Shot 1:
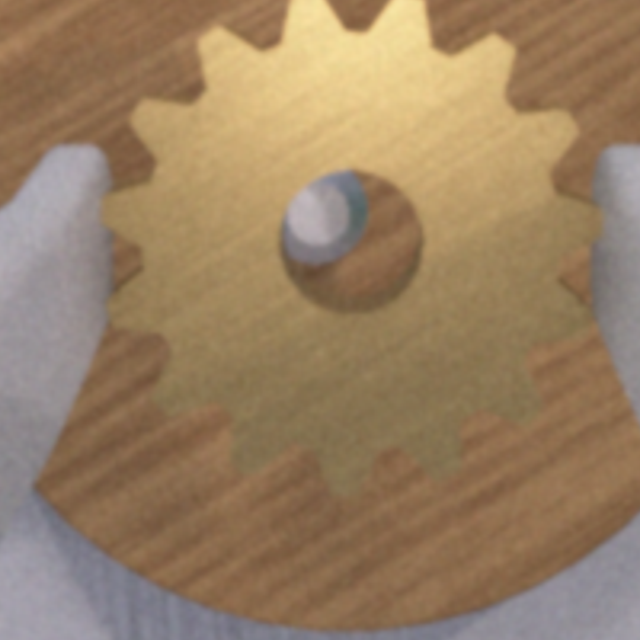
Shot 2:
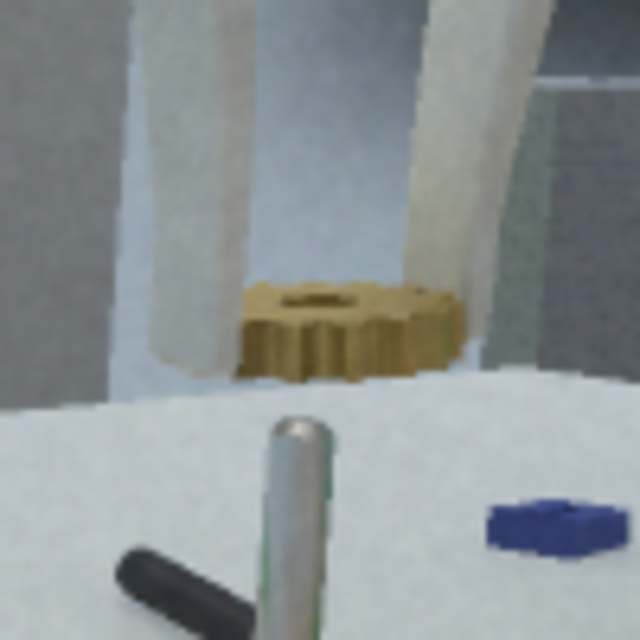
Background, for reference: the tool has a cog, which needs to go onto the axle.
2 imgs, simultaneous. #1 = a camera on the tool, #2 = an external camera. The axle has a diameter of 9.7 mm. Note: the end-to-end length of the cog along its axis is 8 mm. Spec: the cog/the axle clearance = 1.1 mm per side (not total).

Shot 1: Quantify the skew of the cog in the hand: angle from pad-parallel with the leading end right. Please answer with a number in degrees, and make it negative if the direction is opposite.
0
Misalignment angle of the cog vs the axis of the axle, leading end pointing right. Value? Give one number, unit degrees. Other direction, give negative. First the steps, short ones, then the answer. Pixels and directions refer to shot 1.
Leading end at [351, 228]
10 mm back along its center line: [351, 245]
If it were straight, that would be at [364, 245]
The difference has a component of 12.7 px left
At about 12.29 px/mm, that's 12.7 / 12.29 = 1.0 mm
Its rear end leans asin(1.0 / 10) = 6° that way, so its leading end points right
So: +6
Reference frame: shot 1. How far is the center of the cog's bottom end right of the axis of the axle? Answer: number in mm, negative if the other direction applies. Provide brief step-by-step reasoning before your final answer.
Leading end at [351, 228], axle at [318, 214]
Gap along the axis ≈ 8.7 mm
Pushed straight on, it lands at [341, 214]
Its miss has a component of 23.3 px right
Scale that way ≈ 10.89 px/mm
Offset = 23.3 / 10.89 = 2.1 mm
So: +2.1
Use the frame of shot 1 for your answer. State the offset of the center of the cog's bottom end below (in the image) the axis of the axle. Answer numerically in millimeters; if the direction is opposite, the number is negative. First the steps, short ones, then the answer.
Leading end at [351, 228], axle at [318, 214]
Gap along the axis ≈ 8.7 mm
Pushed straight on, it lands at [341, 214]
Its miss has a component of 0.4 px down in the image
Scale that way ≈ 10.94 px/mm
Offset = 0.4 / 10.94 = 0.0 mm
So: 0.0
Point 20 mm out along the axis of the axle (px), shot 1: [339, 248]
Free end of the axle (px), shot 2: [303, 418]
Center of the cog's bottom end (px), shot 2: [318, 358]
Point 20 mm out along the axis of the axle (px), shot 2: [312, 280]
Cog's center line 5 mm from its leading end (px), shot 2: [318, 324]
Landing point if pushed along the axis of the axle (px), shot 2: [314, 418]
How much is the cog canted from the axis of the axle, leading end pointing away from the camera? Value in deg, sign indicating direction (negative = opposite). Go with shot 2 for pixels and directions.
+4
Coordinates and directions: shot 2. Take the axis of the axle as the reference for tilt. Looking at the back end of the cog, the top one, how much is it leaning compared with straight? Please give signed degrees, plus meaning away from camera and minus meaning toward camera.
-4°
